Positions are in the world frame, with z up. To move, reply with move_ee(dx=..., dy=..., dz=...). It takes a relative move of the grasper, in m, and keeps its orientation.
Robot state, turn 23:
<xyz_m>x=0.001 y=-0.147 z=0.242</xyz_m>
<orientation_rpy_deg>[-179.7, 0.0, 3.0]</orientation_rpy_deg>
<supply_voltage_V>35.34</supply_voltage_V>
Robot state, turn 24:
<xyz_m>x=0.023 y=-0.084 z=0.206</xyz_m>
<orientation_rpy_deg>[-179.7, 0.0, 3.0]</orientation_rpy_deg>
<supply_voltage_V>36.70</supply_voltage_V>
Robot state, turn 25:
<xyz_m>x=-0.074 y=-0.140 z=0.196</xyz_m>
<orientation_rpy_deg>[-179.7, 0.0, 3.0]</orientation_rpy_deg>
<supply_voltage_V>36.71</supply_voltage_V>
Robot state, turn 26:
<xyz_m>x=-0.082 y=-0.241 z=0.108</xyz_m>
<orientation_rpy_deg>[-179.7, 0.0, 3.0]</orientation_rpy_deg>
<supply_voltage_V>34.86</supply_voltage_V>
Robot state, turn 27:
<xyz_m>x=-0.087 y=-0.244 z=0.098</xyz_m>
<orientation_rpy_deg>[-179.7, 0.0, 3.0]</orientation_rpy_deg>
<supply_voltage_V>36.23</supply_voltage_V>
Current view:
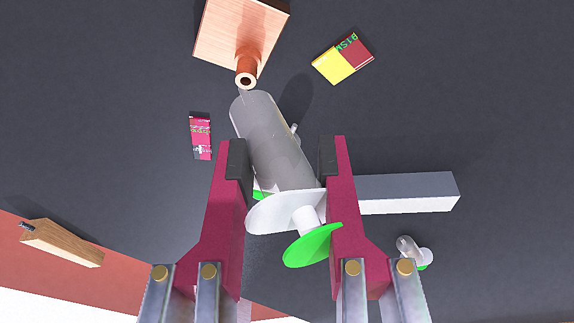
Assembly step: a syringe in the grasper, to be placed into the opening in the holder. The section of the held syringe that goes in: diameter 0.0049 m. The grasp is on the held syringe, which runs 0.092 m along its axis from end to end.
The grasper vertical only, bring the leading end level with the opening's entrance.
move_ee(dx=0.000, dy=0.000, dz=-0.014)

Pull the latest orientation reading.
[-179.7, 0.0, 3.0]

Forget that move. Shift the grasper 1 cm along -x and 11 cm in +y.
move_ee(dx=-0.010, dy=0.110, dz=0.000)

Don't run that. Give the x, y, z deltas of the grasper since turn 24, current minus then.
x=-0.110 y=-0.160 z=-0.108
